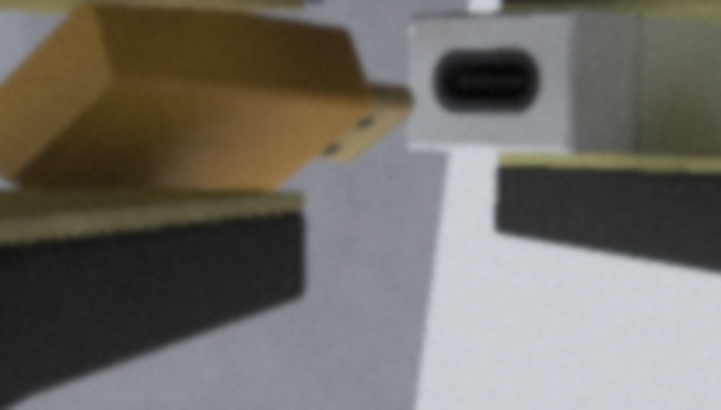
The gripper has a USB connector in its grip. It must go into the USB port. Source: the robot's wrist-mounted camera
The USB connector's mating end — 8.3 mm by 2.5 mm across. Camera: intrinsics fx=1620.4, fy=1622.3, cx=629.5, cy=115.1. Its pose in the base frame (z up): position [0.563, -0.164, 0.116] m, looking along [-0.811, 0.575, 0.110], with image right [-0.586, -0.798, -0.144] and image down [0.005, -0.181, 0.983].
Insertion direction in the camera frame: [0.58, 0.02, 0.81]
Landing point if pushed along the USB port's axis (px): [465, 125]

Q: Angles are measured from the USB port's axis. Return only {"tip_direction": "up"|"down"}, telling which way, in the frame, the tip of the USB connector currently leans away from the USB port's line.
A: {"tip_direction": "down"}

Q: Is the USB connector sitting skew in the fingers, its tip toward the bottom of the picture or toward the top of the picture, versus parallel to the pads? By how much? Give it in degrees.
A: 4° down

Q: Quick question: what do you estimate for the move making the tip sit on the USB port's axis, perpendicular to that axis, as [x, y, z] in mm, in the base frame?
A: [-0.1, -1.3, -3.6]
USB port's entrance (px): [485, 81]

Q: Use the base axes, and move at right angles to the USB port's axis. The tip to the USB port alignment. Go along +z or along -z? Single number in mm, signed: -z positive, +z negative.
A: +3.6
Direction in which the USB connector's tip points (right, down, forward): [0.60, 0.07, 0.80]

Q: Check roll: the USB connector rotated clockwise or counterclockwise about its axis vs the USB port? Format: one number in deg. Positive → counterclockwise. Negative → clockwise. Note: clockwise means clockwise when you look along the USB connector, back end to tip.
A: +31

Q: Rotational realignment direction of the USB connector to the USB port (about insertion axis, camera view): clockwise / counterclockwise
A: clockwise
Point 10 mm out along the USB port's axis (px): [391, 76]

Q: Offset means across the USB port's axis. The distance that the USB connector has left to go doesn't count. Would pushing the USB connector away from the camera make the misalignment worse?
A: Yes

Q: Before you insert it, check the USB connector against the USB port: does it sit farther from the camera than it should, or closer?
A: Farther
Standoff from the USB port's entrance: 9.4 mm
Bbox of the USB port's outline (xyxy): [442, 61, 530, 101]
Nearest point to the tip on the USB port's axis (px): [398, 76]
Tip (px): [377, 123]

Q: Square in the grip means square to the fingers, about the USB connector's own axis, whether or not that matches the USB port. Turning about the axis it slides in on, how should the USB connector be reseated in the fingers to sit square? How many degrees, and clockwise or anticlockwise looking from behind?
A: 31 degrees clockwise

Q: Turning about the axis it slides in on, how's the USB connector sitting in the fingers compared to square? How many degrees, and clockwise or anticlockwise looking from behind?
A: 31 degrees anticlockwise

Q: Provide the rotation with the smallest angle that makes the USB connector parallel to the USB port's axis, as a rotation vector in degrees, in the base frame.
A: [0, -3, -2]

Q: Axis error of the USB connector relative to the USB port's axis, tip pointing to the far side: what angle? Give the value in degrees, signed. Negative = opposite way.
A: -1

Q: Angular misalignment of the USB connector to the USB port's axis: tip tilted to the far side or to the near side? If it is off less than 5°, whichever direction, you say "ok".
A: ok
